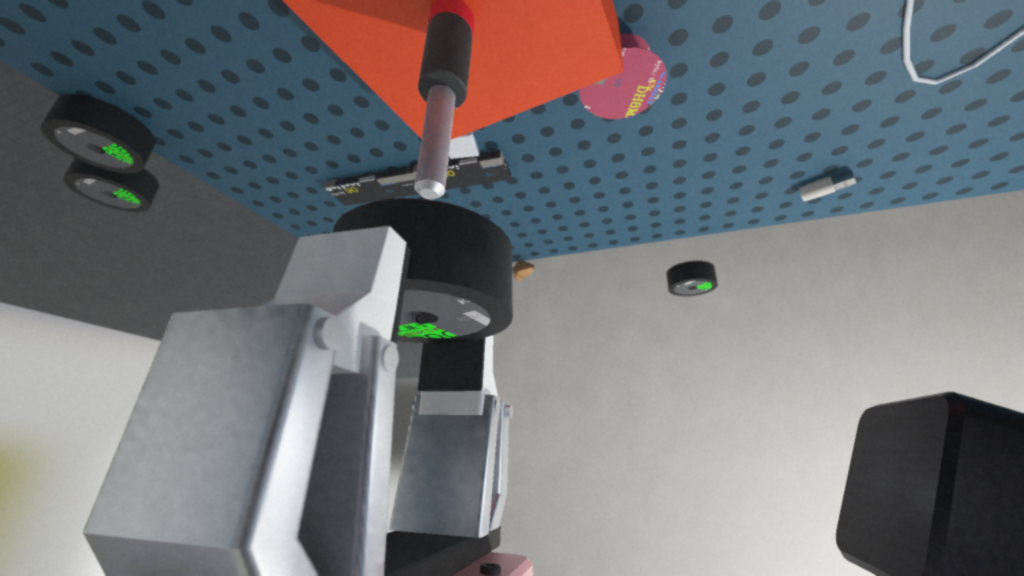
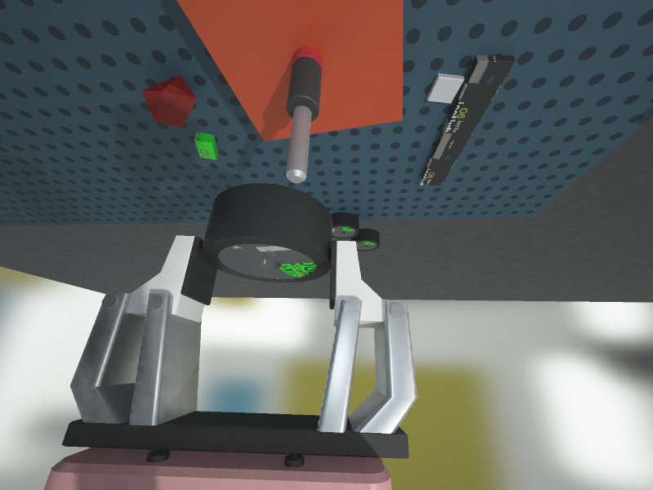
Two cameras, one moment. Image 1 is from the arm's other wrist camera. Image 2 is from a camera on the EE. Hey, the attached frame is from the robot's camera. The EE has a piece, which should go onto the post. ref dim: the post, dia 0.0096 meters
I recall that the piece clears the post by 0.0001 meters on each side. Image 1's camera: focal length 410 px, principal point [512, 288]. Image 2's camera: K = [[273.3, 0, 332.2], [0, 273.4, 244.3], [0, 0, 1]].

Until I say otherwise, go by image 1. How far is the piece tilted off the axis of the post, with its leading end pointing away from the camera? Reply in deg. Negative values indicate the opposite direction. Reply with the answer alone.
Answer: 1
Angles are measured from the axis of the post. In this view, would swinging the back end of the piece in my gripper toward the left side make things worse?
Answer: No
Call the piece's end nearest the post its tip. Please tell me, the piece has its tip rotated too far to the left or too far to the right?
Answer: Too far to the left.
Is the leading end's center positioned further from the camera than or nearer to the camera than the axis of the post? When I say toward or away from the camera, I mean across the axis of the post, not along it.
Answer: nearer
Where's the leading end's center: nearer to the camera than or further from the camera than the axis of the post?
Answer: nearer
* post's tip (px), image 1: [428, 194]
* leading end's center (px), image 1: [426, 248]
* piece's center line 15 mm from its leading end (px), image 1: [421, 297]
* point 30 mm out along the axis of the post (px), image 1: [417, 280]
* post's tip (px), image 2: [295, 179]
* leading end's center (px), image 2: [275, 218]
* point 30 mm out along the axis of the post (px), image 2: [289, 237]
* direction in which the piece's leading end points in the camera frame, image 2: [0.03, -0.91, 0.42]
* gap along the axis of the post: 23.4 mm
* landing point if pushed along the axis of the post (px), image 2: [280, 172]
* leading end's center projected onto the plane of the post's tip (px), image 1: [434, 180]
